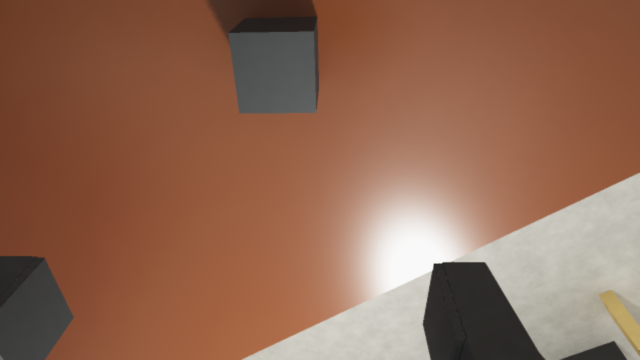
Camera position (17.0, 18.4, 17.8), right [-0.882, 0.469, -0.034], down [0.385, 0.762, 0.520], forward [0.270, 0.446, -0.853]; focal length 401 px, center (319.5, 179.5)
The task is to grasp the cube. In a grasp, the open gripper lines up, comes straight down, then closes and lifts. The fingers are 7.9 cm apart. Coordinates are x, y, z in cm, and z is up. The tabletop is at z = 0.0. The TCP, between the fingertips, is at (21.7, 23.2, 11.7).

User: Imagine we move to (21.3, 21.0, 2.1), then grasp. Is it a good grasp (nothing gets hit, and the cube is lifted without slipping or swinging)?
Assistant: Yes

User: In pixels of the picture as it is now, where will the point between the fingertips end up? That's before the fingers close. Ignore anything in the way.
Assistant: (268, 65)
